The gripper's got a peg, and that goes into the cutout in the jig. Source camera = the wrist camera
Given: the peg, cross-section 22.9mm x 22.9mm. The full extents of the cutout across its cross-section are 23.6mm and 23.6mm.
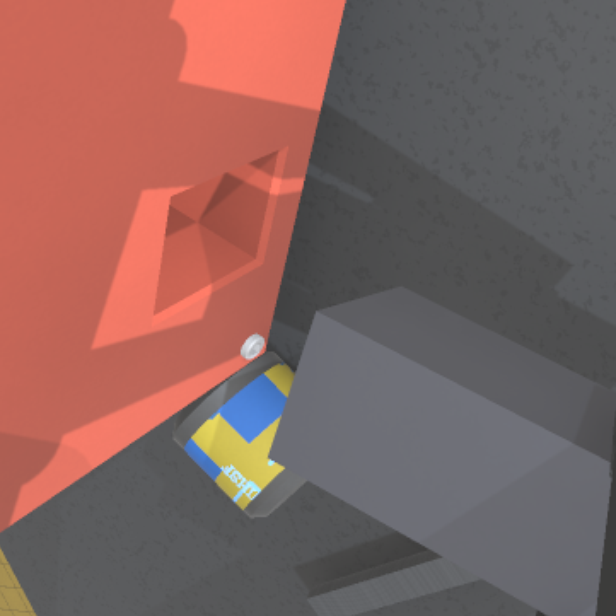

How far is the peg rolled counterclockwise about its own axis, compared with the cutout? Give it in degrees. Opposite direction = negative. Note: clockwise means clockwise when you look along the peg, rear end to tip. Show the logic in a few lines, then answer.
Across its tip, its midline runs from [315, 433] to [362, 297]
Matched to the cutout, that would run from [329, 424] to [347, 304]
So it's rolled about 18° clockwise
So: -18

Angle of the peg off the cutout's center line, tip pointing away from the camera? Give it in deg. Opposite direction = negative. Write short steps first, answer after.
If it were straight, the peg would be seen about 70° from end-on
It's seen about 66° from end-on
Its rear end leans 70 - 66 = 4° closer to the camera, so its tip points farther from the camera
So: 4

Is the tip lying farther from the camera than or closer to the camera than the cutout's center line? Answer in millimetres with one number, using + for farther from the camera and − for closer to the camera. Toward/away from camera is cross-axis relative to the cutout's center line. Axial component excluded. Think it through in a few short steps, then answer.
Tip at [338, 366], cutout at [221, 234]
Gap along the axis ≈ 31.9 mm
Pushed straight in, it lands at [171, 260]
Its miss has a component of 25.1 px closer to the camera
Scale that way ≈ 3.31 px/mm
Offset = 25.1 / 3.31 = 7.6 mm
So: -7.6

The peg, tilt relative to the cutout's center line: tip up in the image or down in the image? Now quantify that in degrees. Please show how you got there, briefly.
Tip at [338, 366]
30 mm back along its center line: [513, 459]
If it were straight, that would be at [507, 474]
The difference has a component of 16.7 px up in the image
At about 7.26 px/mm, that's 16.7 / 7.26 = 2.3 mm
Its rear end leans asin(2.3 / 30) = 4° that way, so its tip points down in the image
So: Down, 4°

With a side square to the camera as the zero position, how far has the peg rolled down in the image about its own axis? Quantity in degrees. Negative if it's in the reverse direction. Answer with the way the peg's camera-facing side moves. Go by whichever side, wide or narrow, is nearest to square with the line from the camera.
27

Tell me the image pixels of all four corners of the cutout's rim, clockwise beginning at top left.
[174, 199], [283, 152], [260, 261], [157, 319]
